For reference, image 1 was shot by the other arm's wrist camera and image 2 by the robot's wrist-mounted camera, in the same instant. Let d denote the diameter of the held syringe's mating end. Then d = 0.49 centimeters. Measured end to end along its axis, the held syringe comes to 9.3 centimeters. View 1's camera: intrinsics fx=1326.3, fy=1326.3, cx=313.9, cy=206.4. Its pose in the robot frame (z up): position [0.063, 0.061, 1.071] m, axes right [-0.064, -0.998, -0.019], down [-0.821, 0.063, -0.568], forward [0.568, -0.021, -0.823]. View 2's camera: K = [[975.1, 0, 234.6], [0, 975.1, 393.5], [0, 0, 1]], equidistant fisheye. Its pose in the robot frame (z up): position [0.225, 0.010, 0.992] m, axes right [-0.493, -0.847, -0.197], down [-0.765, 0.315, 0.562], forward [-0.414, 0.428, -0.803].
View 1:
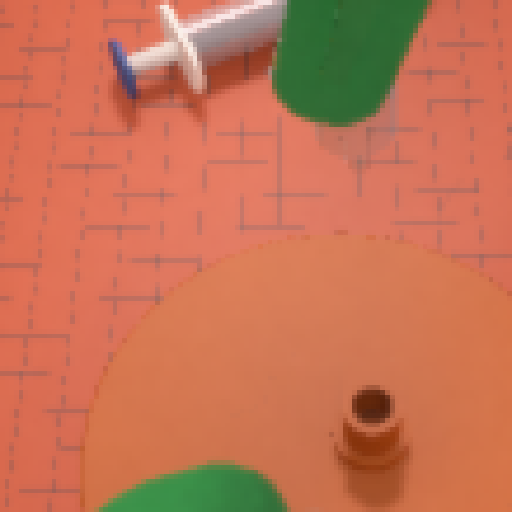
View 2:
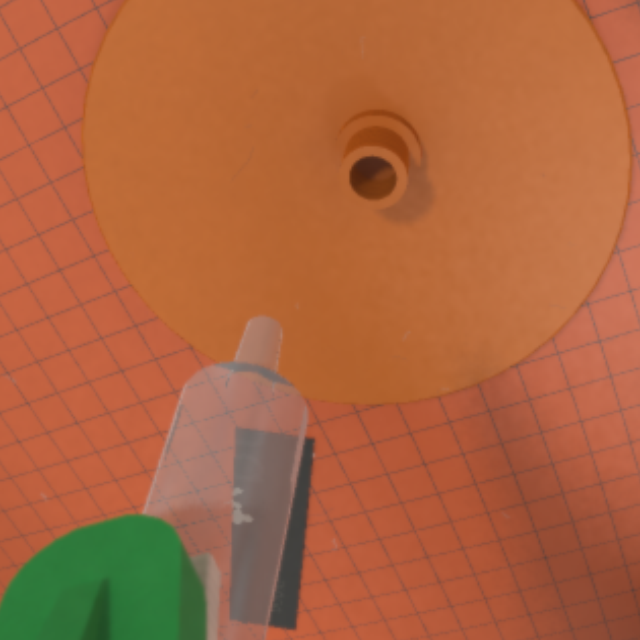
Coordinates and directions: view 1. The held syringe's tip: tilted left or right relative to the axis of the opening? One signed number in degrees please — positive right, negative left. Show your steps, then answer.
Tip at [359, 161]
10 mm back along its center line: [355, 129]
If it were straight, that would be at [359, 121]
The difference has a component of 3.6 px left
At about 6.69 px/mm, that's 3.6 / 6.69 = 0.5 mm
Its rear end leans asin(0.5 / 10) = 3° that way, so its tip points right
Final answer: 3
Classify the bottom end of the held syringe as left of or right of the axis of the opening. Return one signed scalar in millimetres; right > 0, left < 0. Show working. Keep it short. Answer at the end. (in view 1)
Tip at [359, 161], opening at [372, 406]
Gap along the axis ≈ 65.0 mm
Pushed straight in, it lands at [356, 358]
Its miss has a component of 17.5 px left
Scale that way ≈ 5.16 px/mm
Offset = 17.5 / 5.16 = 3.4 mm
Final answer: -3.4
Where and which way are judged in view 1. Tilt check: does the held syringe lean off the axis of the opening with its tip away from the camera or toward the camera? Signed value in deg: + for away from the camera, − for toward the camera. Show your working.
If it were straight, the held syringe would be seen about 37° from end-on
It's seen about 28° from end-on
Its rear end leans 37 - 28 = 9° toward the camera, so its tip points away from the camera
Final answer: 9
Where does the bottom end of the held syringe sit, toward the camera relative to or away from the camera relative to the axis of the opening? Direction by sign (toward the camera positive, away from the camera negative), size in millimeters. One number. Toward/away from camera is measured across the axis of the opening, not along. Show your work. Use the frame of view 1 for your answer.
View 1: tip at [359, 161], opening at [372, 406]
View 2: tip at [264, 330], opening at [372, 178]
Let g be the gap along the axis, d the offset away from view 1's camera, and s the offset to the right in view 1
s ≈ -3.4 mm
In view 1 it looks 37.6 mm out along the axis: 0.44 g + 0.9 d + 0.01 s = 37.6
In view 2 it looks 18.0 mm out along the axis: 0.38 g - 0.8 d - 0.47 s = 18.0
Solving: g = 64.7 mm, d = 10.2 mm
Final answer: -10.2
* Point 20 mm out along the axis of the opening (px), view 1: [374, 356]
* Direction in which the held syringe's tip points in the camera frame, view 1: [0.08, 0.44, 0.89]
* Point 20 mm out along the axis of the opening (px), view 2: [363, 227]
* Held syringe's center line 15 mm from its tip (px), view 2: [238, 430]
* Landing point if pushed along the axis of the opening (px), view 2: [332, 130]
